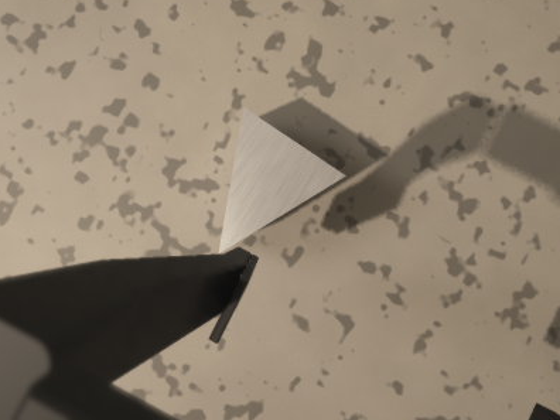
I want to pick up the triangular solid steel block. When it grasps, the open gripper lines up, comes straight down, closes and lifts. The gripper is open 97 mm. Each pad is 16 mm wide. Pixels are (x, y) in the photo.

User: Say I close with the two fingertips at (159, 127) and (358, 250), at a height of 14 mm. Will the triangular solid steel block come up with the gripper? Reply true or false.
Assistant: true
